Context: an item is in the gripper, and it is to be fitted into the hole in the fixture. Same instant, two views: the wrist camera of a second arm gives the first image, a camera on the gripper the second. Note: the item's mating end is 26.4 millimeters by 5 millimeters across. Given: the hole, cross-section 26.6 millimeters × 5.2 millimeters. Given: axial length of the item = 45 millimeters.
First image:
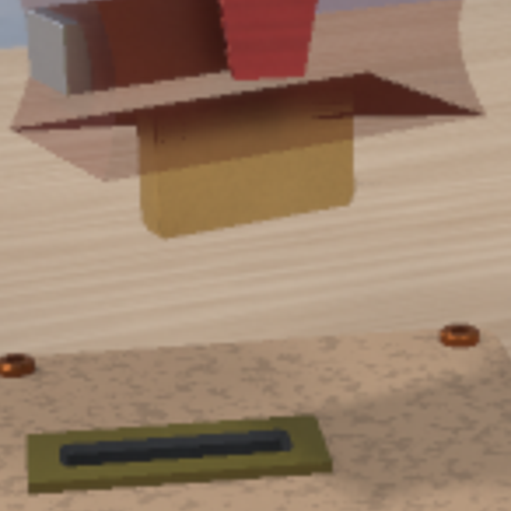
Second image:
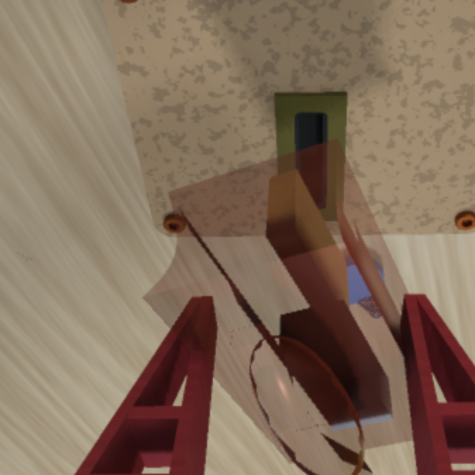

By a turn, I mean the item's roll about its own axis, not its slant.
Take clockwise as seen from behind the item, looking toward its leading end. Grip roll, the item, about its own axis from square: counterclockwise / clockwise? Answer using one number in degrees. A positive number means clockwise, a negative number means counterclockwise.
-21
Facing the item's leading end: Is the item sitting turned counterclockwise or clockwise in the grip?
Clockwise
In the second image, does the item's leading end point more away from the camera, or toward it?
Away
